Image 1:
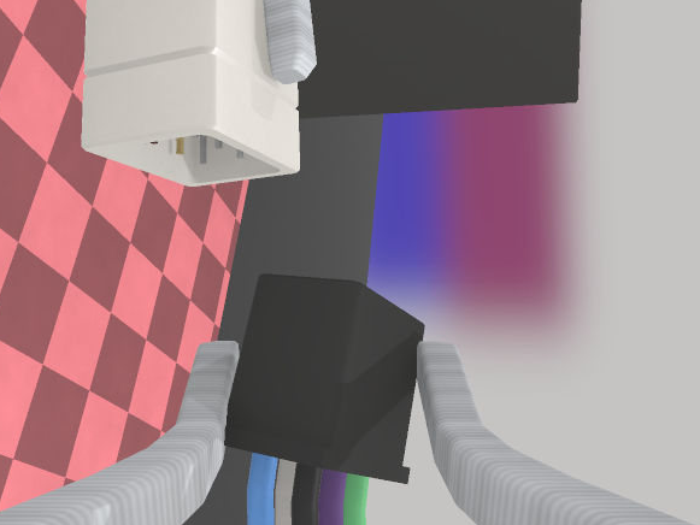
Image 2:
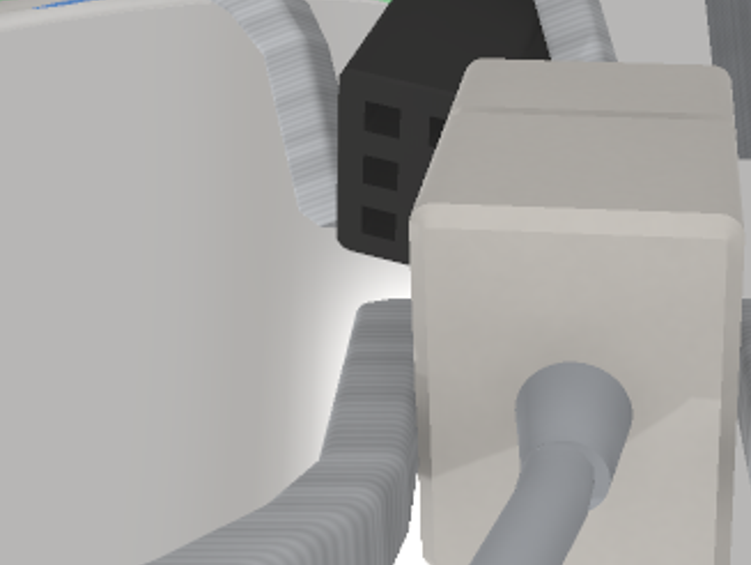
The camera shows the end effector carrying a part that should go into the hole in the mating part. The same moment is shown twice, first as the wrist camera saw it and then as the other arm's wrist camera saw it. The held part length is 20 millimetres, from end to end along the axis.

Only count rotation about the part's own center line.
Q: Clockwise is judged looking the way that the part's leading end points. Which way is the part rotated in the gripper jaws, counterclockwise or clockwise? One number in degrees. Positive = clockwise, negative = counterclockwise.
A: -30
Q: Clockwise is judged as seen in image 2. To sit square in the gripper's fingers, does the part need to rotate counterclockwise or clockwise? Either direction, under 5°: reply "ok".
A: Counterclockwise
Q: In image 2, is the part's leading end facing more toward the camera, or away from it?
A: Toward
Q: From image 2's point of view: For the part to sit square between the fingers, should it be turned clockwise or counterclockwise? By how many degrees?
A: Counterclockwise, 30°
